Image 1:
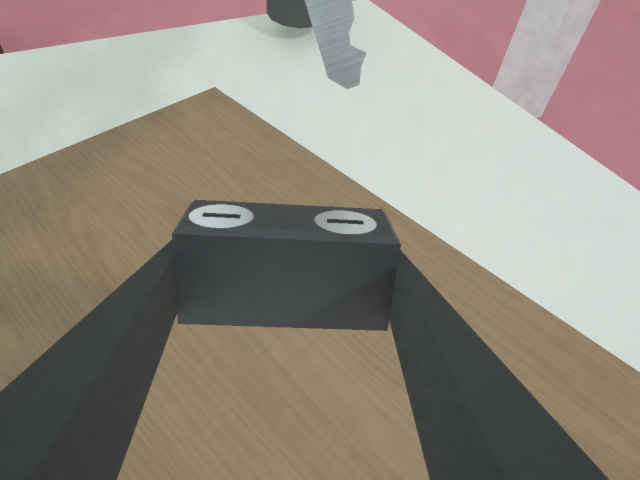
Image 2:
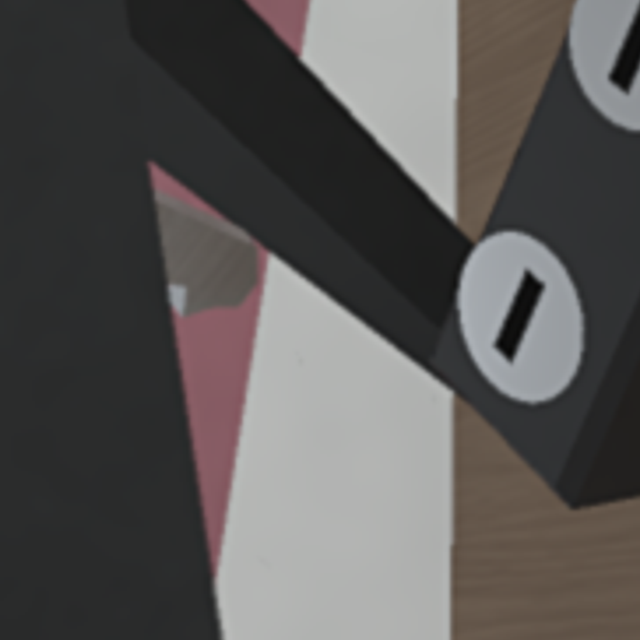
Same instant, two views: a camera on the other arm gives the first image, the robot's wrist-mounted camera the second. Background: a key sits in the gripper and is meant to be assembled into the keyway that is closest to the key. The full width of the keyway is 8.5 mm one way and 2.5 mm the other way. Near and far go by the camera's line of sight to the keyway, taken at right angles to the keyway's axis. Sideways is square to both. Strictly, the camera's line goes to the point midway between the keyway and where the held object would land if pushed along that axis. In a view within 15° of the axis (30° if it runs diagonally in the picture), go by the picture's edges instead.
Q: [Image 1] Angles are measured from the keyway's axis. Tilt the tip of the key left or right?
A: Left
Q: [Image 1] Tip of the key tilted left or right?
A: Right
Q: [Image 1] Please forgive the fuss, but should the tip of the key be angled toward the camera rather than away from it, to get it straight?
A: Yes
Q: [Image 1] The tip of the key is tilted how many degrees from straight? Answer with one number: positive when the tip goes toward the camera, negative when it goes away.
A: -4°
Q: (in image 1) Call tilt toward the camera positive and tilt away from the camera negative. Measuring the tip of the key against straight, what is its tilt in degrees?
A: -4°
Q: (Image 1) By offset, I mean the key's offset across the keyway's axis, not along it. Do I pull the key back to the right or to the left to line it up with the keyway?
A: right
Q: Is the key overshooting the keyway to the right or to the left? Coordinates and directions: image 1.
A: left
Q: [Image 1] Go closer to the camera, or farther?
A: Farther.
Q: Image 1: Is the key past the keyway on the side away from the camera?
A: No
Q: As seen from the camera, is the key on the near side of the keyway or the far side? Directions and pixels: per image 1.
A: near
